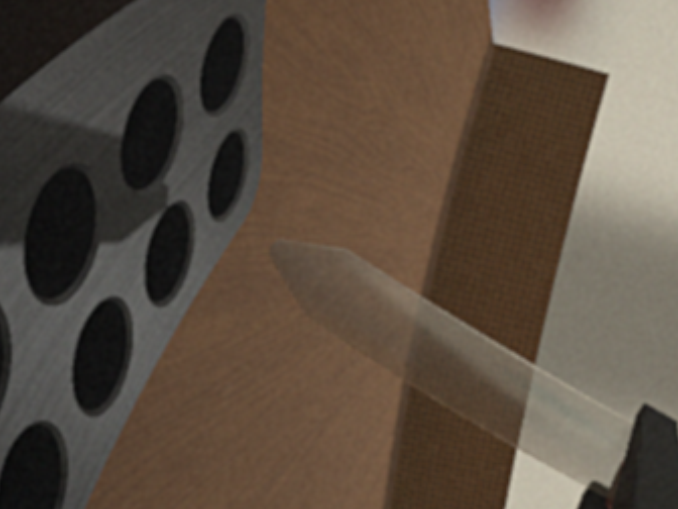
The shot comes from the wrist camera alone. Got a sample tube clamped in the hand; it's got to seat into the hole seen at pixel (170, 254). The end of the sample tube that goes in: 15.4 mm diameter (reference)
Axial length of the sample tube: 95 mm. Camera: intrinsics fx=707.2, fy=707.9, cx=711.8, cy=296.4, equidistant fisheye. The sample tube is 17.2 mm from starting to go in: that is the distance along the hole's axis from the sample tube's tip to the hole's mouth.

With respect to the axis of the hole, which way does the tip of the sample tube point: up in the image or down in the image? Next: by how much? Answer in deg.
Up, 18 degrees

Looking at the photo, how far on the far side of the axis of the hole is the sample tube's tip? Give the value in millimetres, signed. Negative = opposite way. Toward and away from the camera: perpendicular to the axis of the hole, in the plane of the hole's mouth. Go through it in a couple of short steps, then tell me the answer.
Tip at [274, 247], hole at [170, 254]
Gap along the axis ≈ 17.2 mm
Pushed straight in, it lands at [202, 228]
Its miss has a component of 24.4 px farther from the camera
Scale that way ≈ 2.11 px/mm
Offset = 24.4 / 2.11 = 11.6 mm
=> 11.6

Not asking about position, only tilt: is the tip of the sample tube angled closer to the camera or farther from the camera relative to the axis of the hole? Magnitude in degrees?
Farther, 4 degrees

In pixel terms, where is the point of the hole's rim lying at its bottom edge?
[160, 303]

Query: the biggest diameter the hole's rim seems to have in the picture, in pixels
100 px

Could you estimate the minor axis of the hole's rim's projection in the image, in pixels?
42 px

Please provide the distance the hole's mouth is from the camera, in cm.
14.4 cm

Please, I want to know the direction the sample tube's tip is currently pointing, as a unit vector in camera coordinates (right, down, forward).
[-0.84, -0.51, -0.17]

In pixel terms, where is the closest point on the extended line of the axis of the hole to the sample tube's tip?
[247, 275]

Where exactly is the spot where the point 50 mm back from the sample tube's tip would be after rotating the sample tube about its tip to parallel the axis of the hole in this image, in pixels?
[512, 306]
